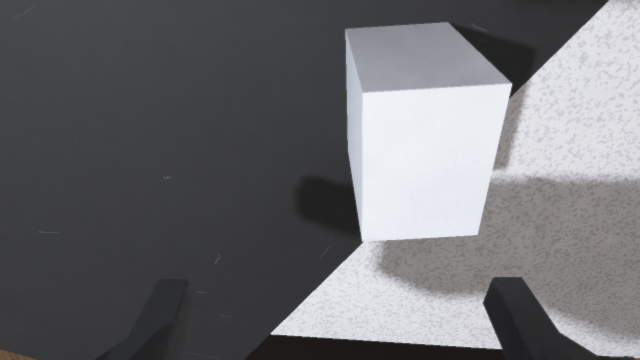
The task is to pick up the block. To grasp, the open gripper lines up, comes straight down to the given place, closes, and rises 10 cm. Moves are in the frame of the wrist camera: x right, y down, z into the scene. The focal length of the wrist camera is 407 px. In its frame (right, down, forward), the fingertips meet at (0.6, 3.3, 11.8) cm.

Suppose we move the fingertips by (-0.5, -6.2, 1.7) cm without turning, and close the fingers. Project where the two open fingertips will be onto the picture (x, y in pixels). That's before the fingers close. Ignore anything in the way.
(193, 90) and (451, 92)

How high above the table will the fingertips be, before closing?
2.7 cm

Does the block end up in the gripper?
No

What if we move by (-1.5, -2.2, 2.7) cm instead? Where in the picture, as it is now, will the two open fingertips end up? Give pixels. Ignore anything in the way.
(174, 211) and (415, 211)

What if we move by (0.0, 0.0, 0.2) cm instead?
(194, 291) and (484, 289)
